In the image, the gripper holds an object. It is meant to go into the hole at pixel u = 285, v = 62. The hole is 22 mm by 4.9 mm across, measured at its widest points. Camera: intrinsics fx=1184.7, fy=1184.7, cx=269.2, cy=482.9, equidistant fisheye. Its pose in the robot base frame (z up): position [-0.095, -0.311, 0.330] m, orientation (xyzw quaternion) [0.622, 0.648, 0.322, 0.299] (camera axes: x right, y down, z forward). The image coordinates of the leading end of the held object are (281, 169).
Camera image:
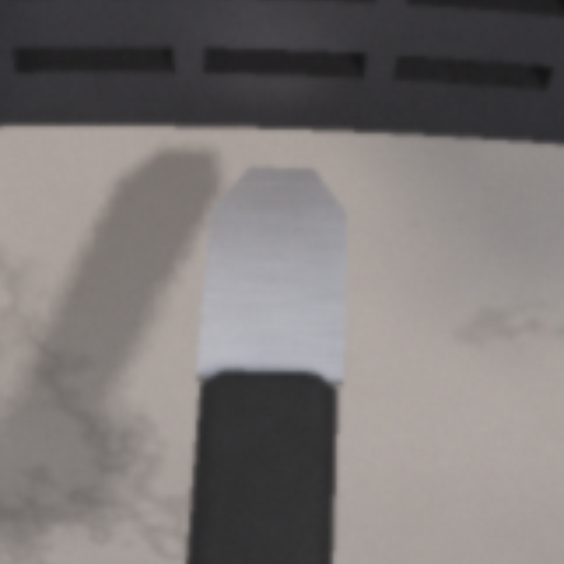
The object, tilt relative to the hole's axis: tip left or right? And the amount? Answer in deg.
Right, 3°

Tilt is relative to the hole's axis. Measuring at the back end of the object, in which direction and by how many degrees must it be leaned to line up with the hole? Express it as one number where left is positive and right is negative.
-3°

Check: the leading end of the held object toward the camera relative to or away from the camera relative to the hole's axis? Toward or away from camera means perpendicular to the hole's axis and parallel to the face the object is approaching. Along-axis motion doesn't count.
Away

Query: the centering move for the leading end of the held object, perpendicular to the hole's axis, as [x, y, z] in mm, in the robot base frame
[-13.9, -0.2, 2.9]

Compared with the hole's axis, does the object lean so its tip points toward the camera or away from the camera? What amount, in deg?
Toward, 5°

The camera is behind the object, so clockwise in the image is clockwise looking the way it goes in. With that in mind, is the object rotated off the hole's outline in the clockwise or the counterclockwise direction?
It's rotated off in the counterclockwise direction.

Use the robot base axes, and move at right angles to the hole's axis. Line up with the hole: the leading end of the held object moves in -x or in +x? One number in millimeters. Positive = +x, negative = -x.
-13.9

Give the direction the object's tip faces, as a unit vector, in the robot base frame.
[-0.30, 0.05, -0.95]
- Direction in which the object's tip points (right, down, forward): [0.05, -0.93, 0.35]
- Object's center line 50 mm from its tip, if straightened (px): (284, 487)
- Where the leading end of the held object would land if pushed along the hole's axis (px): (280, 132)
